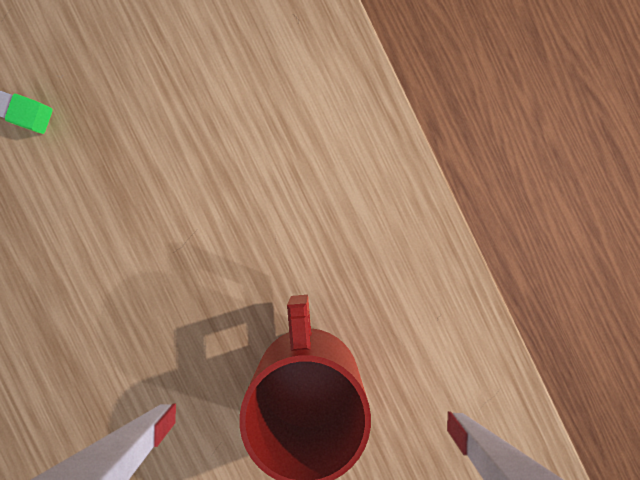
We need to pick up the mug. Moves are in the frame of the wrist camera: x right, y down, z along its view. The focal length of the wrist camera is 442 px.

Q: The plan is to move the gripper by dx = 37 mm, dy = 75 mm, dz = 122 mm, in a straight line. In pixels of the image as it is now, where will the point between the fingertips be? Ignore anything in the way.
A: (378, 462)

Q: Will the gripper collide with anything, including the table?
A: No
